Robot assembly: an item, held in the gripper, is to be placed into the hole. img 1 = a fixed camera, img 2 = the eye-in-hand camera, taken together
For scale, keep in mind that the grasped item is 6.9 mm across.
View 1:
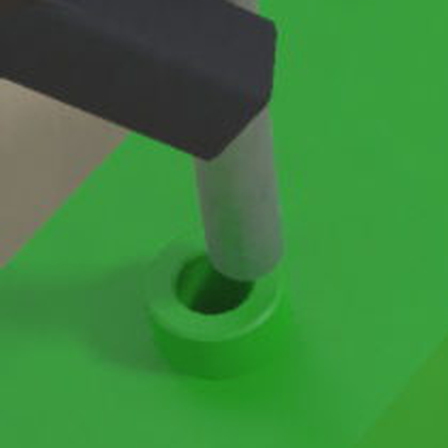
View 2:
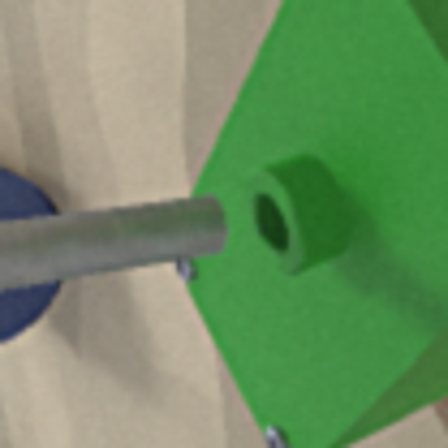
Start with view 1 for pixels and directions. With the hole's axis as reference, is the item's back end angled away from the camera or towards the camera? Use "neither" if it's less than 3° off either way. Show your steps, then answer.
If it were straight, the item would be seen about 38° from end-on
It's seen about 26° from end-on
Its back end leans 38 - 26 = 12° towards the camera, so its tip points away from the camera
=> Towards
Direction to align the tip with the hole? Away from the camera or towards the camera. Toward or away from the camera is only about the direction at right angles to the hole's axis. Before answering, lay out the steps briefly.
View 1: tip at [245, 246], hole at [213, 281]
View 2: tip at [212, 224], hole at [270, 223]
Let g be the gap along the axis, d the offset away from view 1's camera, and s the offset to the right in view 1
s ≈ 3.4 mm
In view 1 it looks 2.6 mm out along the axis: 0.6 g + 0.8 d - 0.01 s = 2.6
In view 2 it looks 6.1 mm out along the axis: 0.9 g + 0.19 d + 0.38 s = 6.1
Solving: g = 5.5 mm, d = -0.8 mm
=> Away
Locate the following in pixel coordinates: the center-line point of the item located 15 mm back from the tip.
[235, 170]
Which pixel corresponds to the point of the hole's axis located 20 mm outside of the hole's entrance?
[186, 143]
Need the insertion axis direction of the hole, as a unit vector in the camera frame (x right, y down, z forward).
[-0.01, 0.58, 0.82]
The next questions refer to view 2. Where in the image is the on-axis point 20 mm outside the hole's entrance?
[111, 286]
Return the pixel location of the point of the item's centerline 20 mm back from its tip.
[44, 249]
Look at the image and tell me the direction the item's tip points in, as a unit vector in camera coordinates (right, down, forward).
[0.83, -0.08, 0.55]
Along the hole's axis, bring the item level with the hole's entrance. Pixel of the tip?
[253, 208]
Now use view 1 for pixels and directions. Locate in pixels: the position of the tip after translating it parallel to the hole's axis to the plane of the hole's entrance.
[251, 282]
